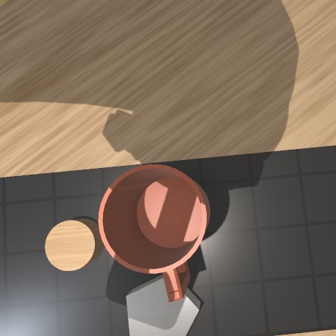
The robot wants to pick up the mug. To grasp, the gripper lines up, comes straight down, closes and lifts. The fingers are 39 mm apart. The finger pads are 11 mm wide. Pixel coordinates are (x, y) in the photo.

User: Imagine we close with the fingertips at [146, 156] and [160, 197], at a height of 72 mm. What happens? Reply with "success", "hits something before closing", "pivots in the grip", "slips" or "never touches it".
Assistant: success
